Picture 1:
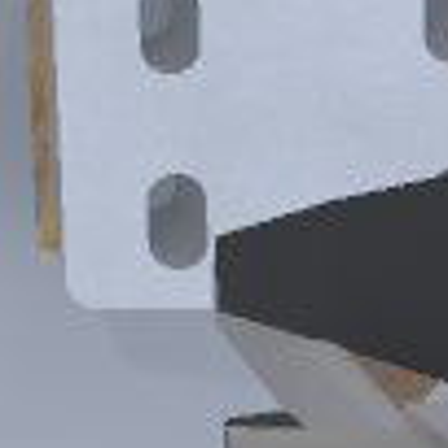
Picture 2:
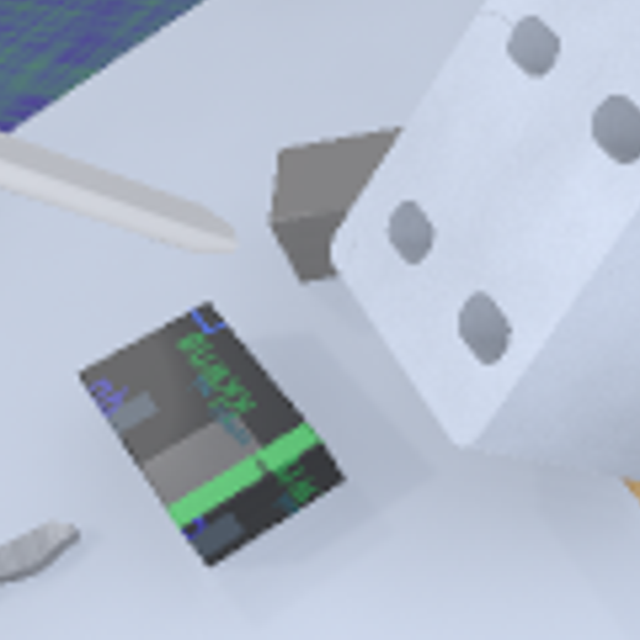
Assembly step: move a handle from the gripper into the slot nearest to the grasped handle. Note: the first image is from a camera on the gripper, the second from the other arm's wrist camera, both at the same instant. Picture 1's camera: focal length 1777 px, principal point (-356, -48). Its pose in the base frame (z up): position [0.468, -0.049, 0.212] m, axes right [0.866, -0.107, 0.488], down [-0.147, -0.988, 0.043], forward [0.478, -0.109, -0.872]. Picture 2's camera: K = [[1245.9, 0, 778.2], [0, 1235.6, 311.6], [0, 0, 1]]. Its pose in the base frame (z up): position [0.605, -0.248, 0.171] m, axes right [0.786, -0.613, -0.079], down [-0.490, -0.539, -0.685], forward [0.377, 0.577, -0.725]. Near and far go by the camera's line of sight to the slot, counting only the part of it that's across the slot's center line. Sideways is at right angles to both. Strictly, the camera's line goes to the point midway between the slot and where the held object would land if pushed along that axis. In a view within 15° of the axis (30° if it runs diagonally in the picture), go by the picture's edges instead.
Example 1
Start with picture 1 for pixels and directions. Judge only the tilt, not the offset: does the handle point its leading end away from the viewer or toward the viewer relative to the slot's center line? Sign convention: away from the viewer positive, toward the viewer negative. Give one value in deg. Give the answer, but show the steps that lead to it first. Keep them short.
If it were straight, the handle would be seen about 18° from end-on
It's seen about 8° from end-on
Its tail end leans 18 - 8 = 10° toward the viewer, so its leading end points away from the viewer
Answer: 10

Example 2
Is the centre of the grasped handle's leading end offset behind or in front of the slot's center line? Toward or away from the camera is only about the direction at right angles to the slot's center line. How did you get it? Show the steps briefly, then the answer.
Picture 1: leading end at (226, 290), slot at (177, 221)
Picture 2: leading end at (231, 240), slot at (483, 327)
Let g be the gap along the axis, d the offset away from picture 1's camera, and s the offset to the right in picture 1
s ≈ 1.4 mm
In picture 1 it looks 8.9 mm out along the axis: 0.27 g + 0.96 d - 0.01 s = 8.9
In picture 2 it looks 31.6 mm out along the axis: 0.78 g - 0.63 d - 0.01 s = 31.6
Solving: g = 39.1 mm, d = -1.7 mm
Answer: in front

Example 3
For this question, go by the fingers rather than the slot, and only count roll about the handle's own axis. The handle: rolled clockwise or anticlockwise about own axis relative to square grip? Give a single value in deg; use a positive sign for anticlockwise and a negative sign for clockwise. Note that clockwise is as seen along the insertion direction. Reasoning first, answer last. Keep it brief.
Across its leading end, its midline runs from (216, 290) to (236, 289)
Square in the fingers, that would run from (216, 290) to (236, 289)
So it's rolled about 0°
Answer: 0

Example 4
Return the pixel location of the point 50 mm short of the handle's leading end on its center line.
(287, 350)

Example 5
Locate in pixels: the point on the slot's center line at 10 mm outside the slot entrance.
(186, 240)

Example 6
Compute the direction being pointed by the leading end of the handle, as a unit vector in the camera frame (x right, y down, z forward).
[0.21, 0.08, 0.97]

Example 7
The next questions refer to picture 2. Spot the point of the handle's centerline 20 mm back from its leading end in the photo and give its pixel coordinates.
(54, 178)

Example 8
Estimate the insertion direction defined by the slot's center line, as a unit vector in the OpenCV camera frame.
[0.58, 0.24, 0.78]

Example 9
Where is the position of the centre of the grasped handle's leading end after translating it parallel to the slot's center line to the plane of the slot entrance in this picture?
(480, 316)

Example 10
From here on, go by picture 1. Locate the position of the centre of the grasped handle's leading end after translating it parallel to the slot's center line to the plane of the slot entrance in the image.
(181, 206)

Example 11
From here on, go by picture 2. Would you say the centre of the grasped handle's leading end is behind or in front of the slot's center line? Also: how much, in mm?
behind, 1.6 mm

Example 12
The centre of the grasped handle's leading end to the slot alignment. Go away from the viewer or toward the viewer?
toward
